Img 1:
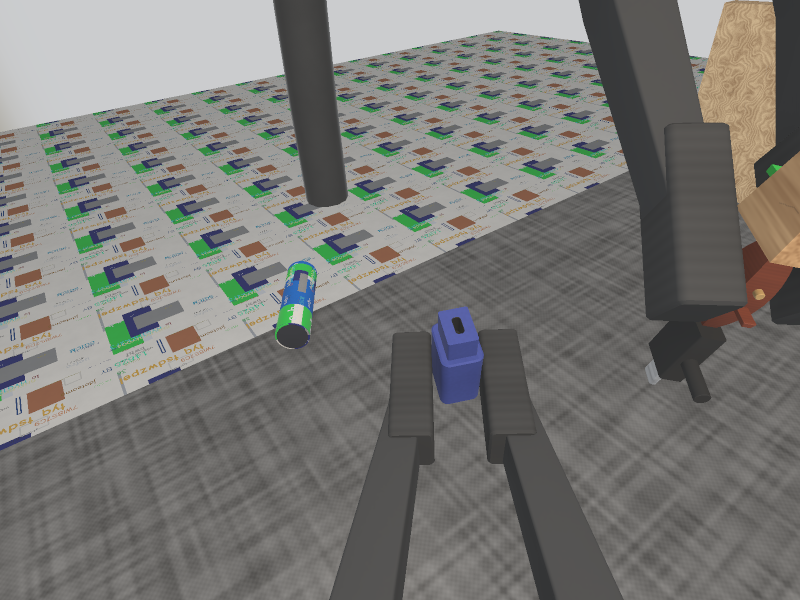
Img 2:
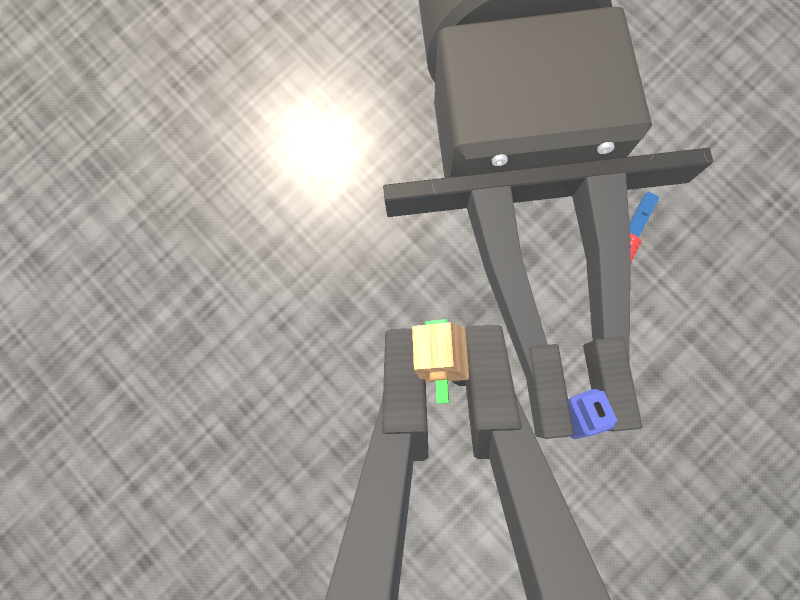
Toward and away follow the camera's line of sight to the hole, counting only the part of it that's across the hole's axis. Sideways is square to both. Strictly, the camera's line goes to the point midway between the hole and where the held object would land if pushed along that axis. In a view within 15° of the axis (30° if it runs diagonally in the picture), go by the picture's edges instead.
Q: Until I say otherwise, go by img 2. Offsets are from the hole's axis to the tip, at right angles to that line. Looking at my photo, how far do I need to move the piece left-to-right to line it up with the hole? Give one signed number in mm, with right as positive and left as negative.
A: +37.0 mm

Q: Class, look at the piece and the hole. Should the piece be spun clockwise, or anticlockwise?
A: anticlockwise

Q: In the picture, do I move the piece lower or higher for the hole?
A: Move it lower in the picture.

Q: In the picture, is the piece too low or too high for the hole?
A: It's too high in the picture.

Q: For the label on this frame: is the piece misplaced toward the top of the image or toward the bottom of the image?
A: Top

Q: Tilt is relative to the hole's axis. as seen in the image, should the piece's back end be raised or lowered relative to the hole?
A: it should be raised.

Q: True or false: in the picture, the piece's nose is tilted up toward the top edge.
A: True

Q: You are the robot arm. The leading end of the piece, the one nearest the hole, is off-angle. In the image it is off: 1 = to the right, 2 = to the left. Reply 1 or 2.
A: 1

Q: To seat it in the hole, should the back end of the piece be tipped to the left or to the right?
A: right

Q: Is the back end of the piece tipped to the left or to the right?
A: left
